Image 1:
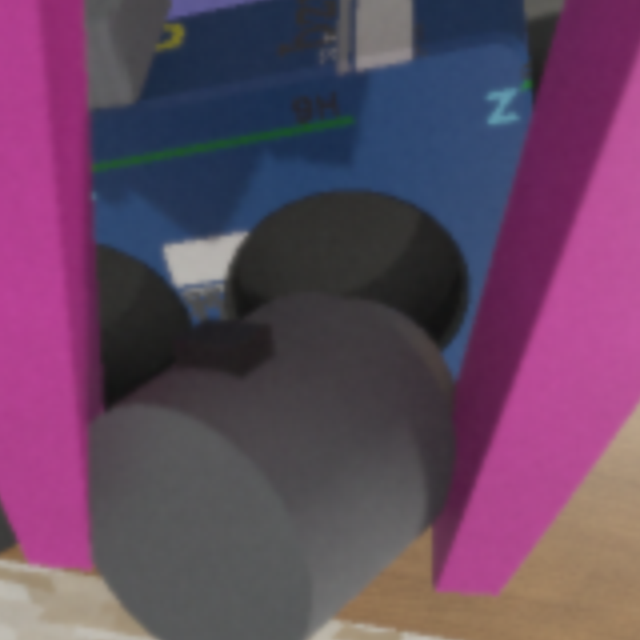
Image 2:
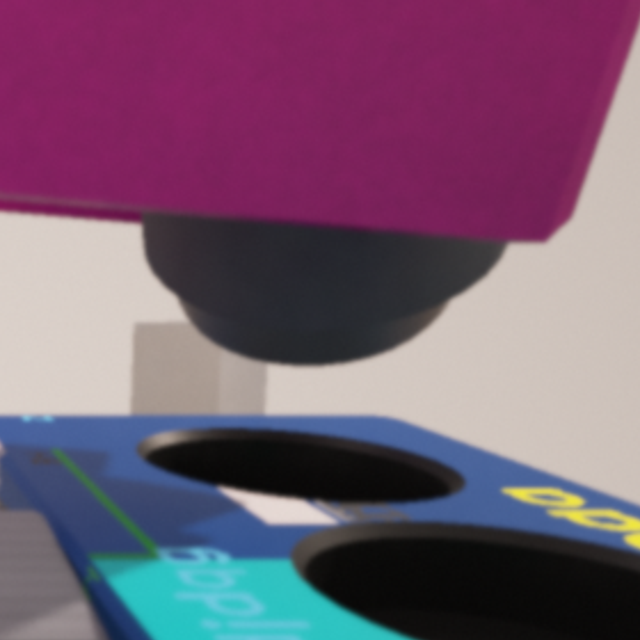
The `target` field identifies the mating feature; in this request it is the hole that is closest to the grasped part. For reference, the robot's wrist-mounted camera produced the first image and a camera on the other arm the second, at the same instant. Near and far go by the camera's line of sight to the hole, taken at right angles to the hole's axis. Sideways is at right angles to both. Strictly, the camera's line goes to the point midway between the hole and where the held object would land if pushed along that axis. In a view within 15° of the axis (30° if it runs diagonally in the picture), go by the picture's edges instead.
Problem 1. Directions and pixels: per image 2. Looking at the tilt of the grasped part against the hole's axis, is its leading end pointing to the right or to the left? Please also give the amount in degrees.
right, 1°
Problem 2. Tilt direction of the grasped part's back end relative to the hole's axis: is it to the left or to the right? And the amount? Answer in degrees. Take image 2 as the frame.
left, 1°
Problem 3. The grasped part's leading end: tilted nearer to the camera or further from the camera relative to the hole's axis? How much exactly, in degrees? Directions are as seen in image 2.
further, 34°
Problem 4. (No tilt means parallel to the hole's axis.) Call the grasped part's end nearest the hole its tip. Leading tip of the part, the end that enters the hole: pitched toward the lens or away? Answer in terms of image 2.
Away
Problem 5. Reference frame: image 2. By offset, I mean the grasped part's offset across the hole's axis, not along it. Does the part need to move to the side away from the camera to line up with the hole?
No
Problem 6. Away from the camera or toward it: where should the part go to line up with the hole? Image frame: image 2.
Toward it
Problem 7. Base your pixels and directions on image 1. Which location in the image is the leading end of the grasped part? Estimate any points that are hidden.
(371, 398)
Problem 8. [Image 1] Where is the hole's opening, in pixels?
(345, 299)
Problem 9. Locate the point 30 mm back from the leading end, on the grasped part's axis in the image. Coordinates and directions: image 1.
(208, 528)
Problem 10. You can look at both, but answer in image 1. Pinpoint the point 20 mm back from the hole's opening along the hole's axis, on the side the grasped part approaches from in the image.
(341, 418)
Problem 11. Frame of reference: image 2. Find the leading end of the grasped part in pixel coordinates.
(307, 287)
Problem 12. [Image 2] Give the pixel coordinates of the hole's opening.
(290, 460)
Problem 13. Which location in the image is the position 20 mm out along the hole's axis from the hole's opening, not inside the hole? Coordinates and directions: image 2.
(320, 251)
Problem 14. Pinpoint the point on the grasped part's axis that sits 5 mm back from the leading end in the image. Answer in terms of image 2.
(312, 244)
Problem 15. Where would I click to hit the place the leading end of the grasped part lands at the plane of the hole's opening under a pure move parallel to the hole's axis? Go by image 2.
(284, 452)
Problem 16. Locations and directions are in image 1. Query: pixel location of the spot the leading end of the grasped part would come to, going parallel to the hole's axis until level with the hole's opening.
(373, 301)
